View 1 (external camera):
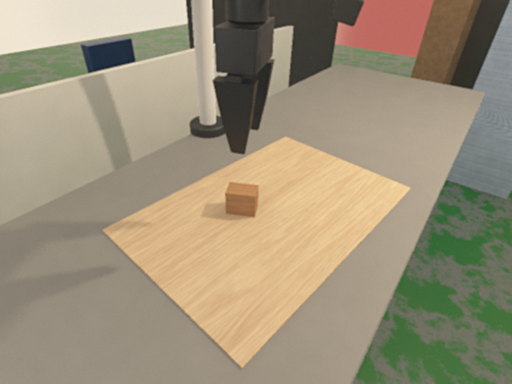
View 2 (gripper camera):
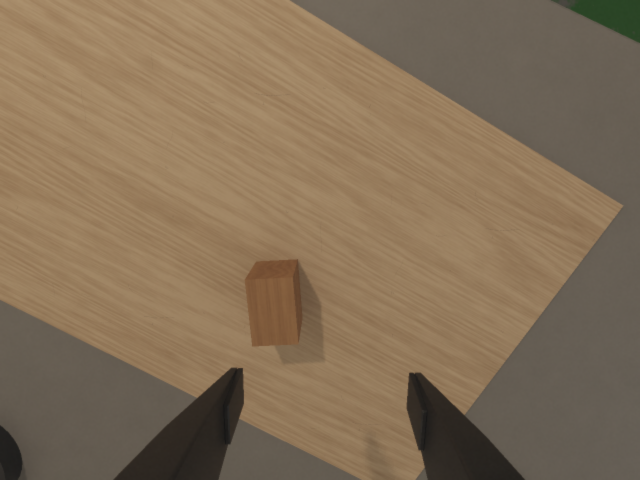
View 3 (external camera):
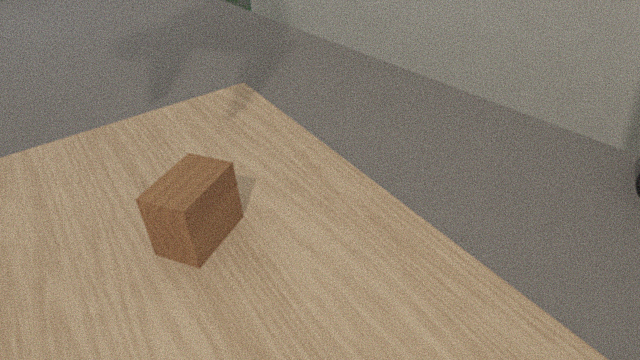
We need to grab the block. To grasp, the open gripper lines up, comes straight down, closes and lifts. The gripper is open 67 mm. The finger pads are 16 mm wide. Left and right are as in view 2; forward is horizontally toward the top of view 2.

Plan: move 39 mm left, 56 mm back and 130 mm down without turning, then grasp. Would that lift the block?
No.
